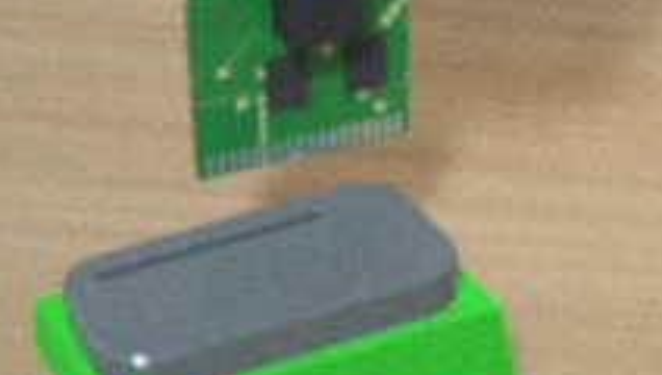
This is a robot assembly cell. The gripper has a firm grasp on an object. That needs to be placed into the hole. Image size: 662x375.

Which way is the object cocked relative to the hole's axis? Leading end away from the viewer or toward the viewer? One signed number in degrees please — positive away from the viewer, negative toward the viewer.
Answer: -5

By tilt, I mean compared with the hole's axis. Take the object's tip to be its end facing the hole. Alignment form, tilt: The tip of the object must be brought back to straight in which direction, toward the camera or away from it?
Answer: The tip must be brought back 5° away from the camera.

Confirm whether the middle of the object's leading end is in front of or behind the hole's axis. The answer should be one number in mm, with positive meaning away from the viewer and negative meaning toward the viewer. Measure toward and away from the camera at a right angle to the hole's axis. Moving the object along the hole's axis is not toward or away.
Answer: 19.6

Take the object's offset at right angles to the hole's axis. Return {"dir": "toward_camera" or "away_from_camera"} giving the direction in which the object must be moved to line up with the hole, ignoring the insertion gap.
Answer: {"dir": "toward_camera"}

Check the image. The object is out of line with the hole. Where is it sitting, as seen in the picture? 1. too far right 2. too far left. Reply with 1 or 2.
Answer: 1

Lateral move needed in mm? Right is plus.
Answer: -16.3 mm
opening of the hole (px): (209, 245)
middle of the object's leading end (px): (303, 154)
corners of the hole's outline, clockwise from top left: (93, 275), (317, 211), (322, 217), (97, 281)
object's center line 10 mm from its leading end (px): (301, 100)
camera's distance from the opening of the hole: 28.4 cm
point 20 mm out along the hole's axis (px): (199, 137)
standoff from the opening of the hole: 3.6 mm
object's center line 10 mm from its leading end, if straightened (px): (300, 102)
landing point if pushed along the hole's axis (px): (304, 173)
